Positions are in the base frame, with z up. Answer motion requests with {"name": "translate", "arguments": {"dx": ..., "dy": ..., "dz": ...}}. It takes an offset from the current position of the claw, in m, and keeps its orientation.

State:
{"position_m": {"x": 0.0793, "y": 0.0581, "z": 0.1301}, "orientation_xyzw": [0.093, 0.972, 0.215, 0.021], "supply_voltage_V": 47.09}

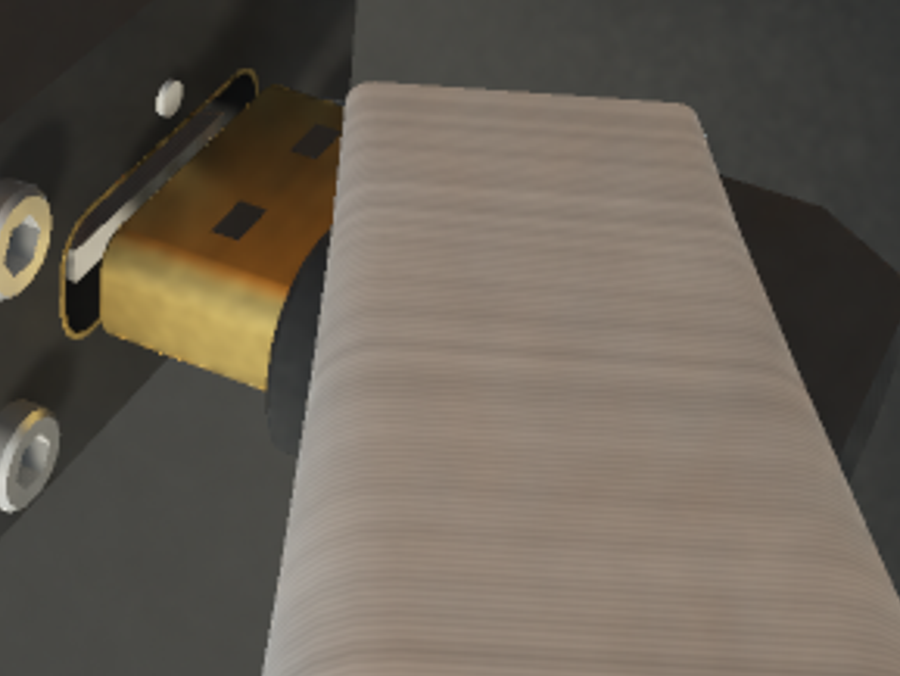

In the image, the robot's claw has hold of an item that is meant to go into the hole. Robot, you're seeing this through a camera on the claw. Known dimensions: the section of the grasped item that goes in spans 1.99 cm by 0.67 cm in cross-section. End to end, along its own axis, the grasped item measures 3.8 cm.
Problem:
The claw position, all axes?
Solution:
{"x": 0.0793, "y": 0.0581, "z": 0.1301}
